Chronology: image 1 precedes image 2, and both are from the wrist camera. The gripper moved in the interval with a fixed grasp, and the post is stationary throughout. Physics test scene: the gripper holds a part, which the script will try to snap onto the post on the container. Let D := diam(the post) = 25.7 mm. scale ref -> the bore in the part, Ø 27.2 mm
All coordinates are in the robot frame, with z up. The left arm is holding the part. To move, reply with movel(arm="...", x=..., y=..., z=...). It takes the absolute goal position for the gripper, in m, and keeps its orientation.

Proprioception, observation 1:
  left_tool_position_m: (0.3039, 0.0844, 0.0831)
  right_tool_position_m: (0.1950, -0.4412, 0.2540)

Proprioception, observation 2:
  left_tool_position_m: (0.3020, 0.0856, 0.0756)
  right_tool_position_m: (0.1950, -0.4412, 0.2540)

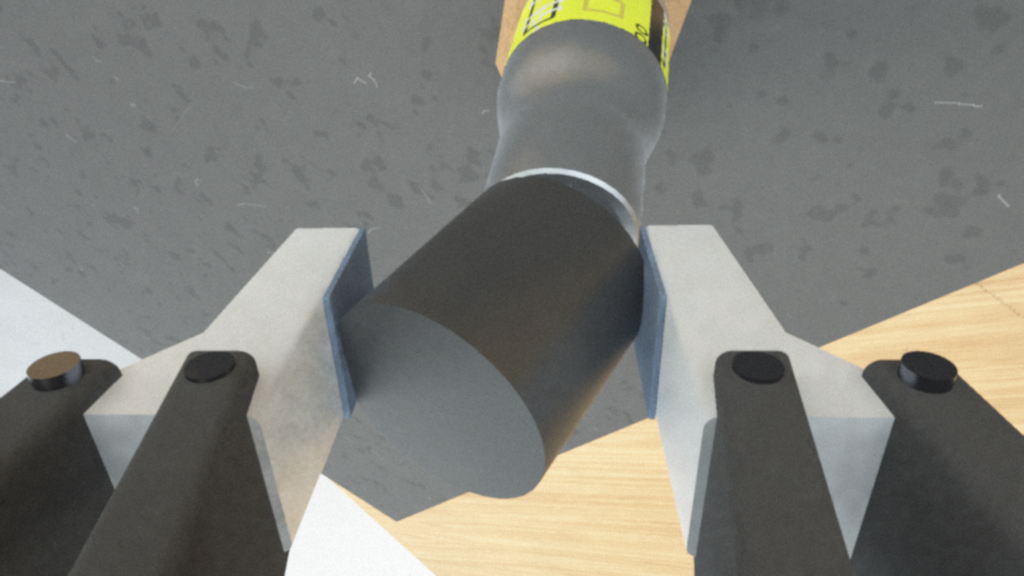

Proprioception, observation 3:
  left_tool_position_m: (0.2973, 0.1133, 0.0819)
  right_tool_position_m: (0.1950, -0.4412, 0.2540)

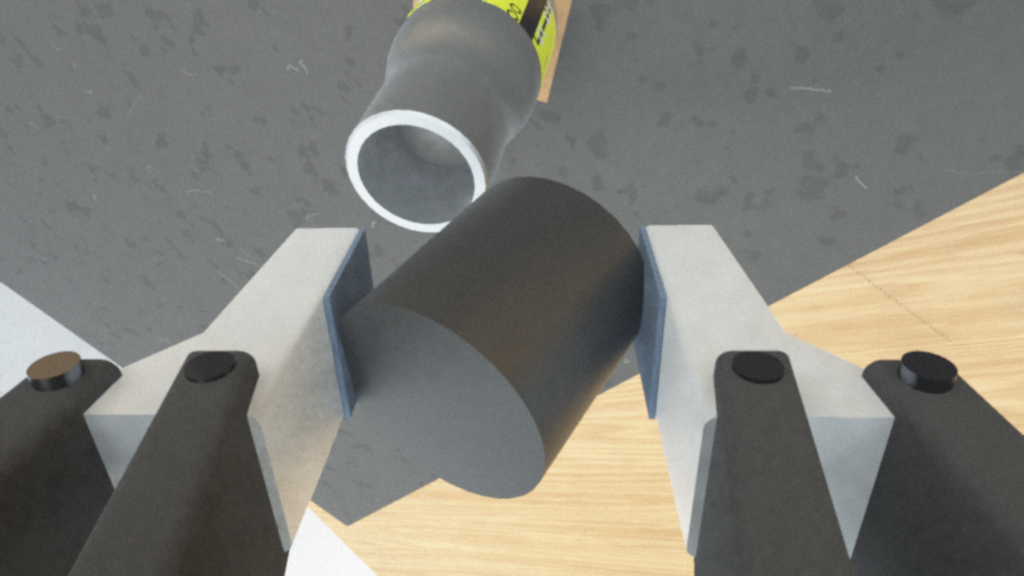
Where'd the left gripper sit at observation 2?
(0.3020, 0.0856, 0.0756)
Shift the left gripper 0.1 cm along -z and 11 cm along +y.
movel(arm="left", x=0.2973, y=0.2233, z=0.0809)
